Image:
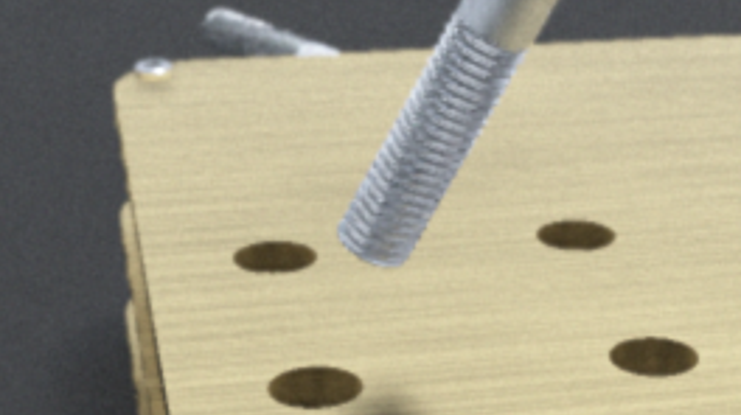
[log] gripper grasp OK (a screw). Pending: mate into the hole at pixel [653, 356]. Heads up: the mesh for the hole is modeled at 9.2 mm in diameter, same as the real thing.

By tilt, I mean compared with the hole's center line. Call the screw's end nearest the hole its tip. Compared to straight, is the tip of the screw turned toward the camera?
No

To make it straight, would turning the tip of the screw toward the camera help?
Yes

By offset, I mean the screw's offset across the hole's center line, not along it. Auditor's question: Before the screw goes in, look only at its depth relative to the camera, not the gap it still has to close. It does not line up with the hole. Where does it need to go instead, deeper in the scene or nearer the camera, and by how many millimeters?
Nearer the camera, 5 mm

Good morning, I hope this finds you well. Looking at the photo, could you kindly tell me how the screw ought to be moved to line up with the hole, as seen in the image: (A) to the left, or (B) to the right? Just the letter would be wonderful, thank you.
B

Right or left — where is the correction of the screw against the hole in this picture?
Right

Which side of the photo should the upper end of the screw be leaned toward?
The left.
